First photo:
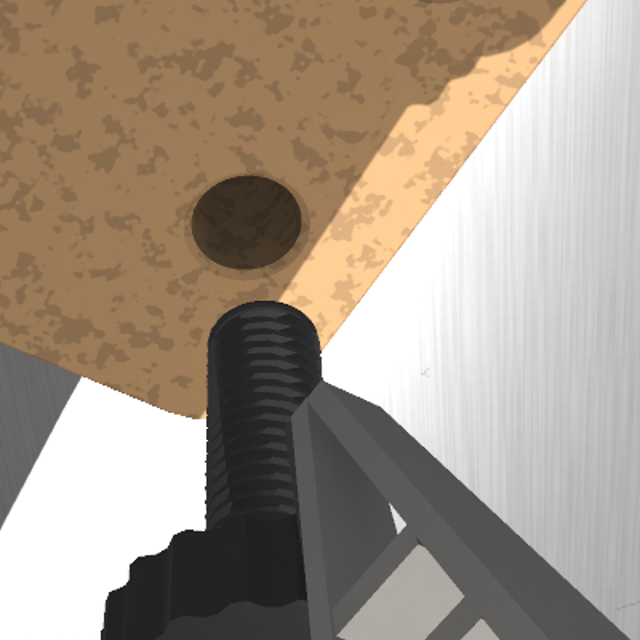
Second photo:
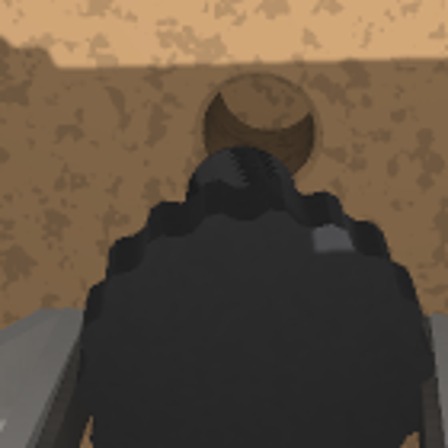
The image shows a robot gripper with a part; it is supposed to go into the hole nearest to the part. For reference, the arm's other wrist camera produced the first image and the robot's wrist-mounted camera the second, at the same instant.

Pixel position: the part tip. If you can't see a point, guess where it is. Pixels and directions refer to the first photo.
(263, 341)

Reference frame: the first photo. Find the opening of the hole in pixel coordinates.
(247, 227)

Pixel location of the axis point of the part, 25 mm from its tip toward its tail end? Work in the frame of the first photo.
(272, 631)

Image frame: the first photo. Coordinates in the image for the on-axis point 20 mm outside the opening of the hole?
(268, 382)

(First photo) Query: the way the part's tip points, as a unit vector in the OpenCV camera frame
[-0.01, -0.59, 0.81]

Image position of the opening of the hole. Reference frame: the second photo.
(258, 134)

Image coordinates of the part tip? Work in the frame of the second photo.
(241, 197)

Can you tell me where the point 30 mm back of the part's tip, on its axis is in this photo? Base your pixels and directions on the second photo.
(256, 374)

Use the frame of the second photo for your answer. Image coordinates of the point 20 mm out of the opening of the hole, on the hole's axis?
(242, 214)

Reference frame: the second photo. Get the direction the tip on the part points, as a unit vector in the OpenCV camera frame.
[-0.10, -0.37, 0.93]

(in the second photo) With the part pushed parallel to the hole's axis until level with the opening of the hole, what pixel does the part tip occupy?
(254, 136)

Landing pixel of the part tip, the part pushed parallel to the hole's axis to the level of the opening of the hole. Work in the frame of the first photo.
(247, 223)

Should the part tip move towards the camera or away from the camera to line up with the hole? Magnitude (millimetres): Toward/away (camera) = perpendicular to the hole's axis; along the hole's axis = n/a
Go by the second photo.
0 mm

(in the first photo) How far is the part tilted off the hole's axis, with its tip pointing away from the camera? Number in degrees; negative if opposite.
-3.6

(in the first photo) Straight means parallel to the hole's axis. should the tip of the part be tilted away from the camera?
yes
